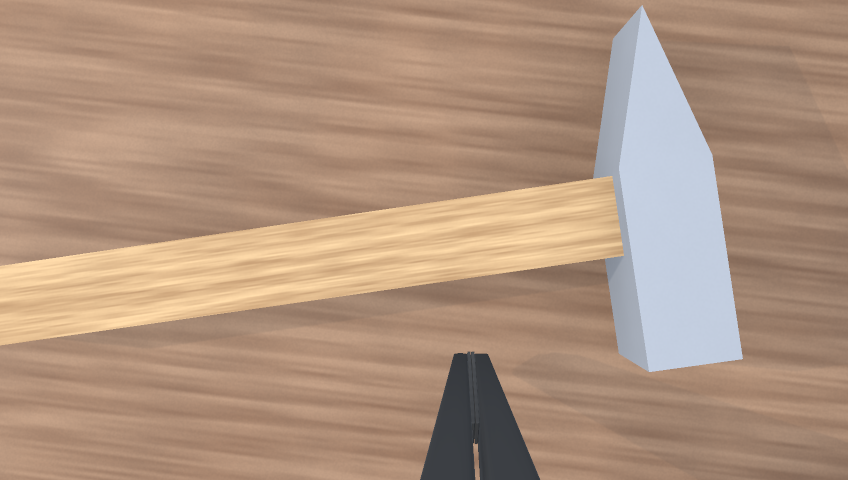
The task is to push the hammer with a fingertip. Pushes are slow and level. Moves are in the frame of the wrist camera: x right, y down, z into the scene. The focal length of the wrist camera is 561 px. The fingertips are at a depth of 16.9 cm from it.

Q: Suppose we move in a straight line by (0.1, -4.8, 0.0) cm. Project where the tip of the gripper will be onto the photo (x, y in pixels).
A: (473, 202)

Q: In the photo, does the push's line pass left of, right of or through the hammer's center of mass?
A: Left of it

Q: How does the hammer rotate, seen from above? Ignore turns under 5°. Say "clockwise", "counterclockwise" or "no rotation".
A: clockwise
